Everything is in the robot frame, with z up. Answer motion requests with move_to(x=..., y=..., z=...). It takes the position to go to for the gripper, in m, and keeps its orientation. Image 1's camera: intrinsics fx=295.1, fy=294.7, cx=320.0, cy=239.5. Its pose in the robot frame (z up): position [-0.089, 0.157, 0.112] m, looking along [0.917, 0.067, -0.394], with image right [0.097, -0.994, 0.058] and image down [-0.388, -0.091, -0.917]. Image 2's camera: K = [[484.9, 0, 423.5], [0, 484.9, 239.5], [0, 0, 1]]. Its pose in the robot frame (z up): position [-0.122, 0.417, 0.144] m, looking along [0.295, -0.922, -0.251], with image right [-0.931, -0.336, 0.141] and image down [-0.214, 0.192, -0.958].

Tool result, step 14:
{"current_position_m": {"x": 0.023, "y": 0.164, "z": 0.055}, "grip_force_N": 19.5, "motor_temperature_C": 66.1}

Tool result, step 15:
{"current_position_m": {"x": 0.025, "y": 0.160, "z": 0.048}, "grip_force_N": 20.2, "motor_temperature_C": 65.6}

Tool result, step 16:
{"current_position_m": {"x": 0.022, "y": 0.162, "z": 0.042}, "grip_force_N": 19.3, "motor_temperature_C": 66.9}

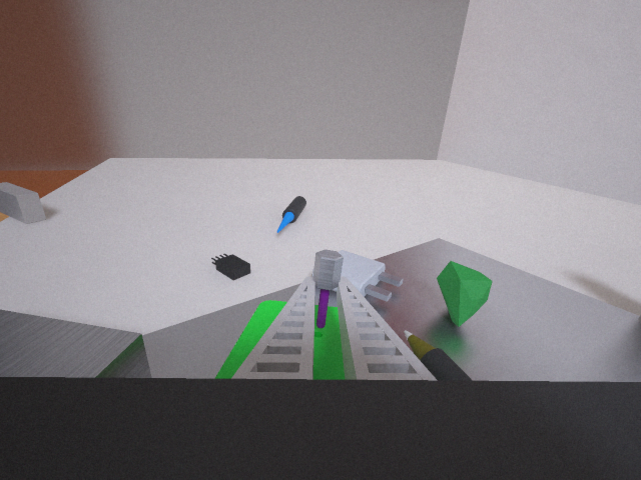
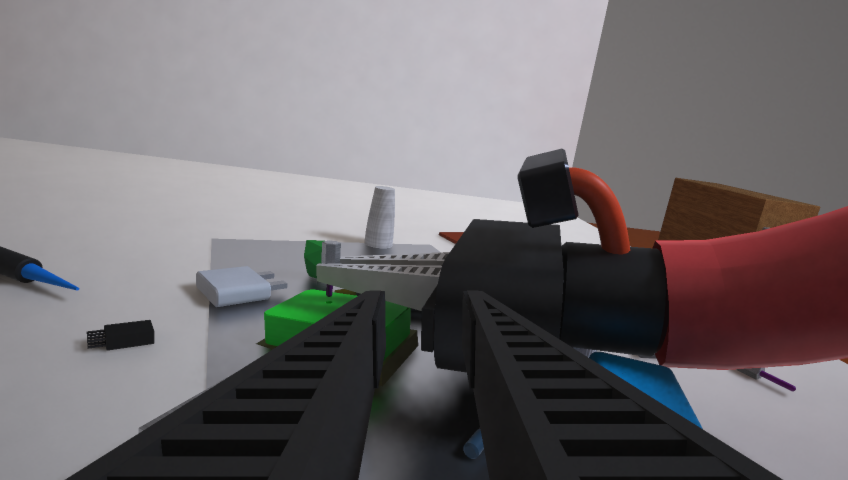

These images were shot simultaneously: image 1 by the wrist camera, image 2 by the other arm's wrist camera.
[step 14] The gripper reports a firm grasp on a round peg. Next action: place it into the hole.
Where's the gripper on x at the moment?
0.022 m
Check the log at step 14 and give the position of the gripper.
{"x": 0.023, "y": 0.164, "z": 0.055}
